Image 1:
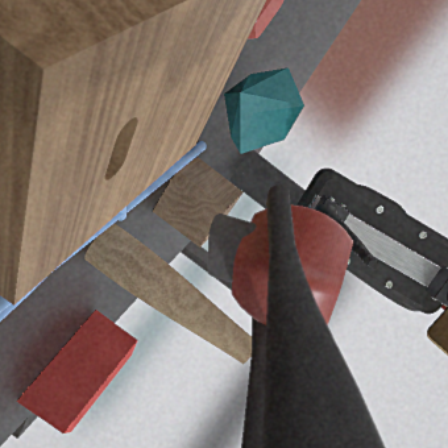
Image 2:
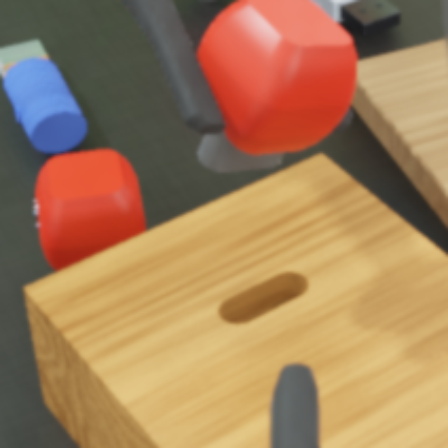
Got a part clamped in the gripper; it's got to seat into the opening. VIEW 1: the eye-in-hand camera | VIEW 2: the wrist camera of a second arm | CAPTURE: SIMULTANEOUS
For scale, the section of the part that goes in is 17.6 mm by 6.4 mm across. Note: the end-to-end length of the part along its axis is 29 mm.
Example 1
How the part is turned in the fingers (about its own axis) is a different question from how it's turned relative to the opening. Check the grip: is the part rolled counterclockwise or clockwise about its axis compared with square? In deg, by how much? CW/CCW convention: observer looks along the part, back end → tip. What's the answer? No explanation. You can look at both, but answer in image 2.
5° counterclockwise
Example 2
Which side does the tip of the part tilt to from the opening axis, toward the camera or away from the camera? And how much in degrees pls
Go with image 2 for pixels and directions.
5° toward
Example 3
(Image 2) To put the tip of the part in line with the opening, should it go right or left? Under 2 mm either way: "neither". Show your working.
Tip at (238, 159), opening at (264, 297)
Gap along the axis ≈ 29.2 mm
Pushed straight in, it lands at (245, 282)
Its miss has a component of 17.7 px left
Scale that way ≈ 5.39 px/mm
Offset = 17.7 / 5.39 = 3.3 mm
Answer: right
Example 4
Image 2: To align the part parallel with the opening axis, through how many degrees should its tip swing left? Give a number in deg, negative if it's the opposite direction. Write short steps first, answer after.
Tip at (238, 159)
20 mm back along its center line: (279, 65)
If it were straight, that would be at (233, 64)
The difference has a component of 46.3 px right
At about 6.0 px/mm, that's 46.3 / 6.0 = 7.7 mm
Its back end leans asin(7.7 / 20) = 23° that way, so its tip points left
Answer: -23
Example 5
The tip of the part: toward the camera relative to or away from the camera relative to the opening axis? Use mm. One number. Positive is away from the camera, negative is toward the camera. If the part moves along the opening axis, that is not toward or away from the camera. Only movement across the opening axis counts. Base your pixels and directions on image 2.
+4.5
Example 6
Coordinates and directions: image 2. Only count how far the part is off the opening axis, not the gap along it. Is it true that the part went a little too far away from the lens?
Yes
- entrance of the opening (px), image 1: (120, 150)
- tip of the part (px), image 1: (213, 245)
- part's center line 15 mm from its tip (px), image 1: (277, 264)
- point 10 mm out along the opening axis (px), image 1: (157, 178)
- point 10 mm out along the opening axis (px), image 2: (262, 257)
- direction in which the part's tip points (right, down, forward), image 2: [-0.38, 0.79, 0.49]
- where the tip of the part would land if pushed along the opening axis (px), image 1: (104, 163)
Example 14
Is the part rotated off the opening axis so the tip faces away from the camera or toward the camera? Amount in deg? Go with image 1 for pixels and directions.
11° away
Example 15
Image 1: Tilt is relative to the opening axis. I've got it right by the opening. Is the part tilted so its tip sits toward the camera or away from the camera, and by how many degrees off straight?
Tip away from the camera, 11°
